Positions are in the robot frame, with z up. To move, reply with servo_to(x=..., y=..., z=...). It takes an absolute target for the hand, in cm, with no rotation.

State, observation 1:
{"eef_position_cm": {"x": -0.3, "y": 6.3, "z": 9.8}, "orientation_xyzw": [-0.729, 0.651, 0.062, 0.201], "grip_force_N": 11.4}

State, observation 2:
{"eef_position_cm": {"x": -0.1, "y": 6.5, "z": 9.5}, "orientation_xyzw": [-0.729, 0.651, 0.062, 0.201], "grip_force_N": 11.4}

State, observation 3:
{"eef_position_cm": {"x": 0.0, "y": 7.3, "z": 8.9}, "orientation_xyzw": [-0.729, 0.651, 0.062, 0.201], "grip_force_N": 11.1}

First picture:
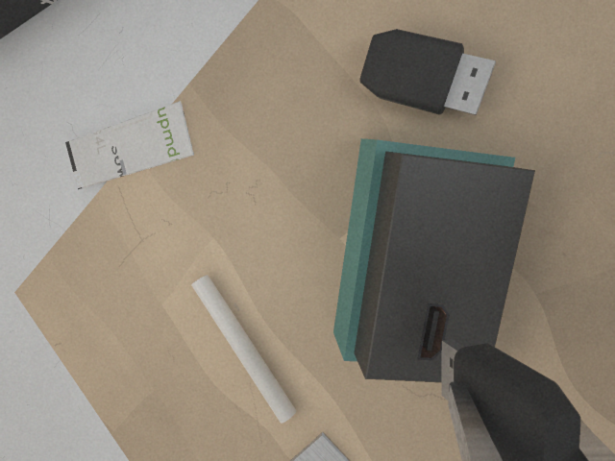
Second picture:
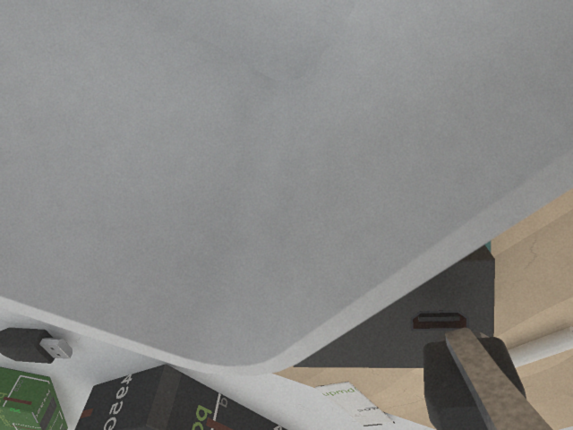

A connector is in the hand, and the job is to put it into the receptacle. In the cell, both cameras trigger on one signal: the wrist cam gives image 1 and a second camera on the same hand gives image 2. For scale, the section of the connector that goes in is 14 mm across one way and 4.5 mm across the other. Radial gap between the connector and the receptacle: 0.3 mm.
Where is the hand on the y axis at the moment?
7.3

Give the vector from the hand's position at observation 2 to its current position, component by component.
{"x": 0.1, "y": 0.8, "z": -0.6}

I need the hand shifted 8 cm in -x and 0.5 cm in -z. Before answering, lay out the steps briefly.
Now at {"x": 0.0, "y": 7.3, "z": 8.9}
Move by {"x": -8.0, "y": 0.0, "z": -0.5}
x: 0.0 - 8.0 = -8.0
y: 7.3 + 0.0 = 7.3
z: 8.9 - 0.5 = 8.4
So: servo_to(x=-8.0, y=7.3, z=8.4)
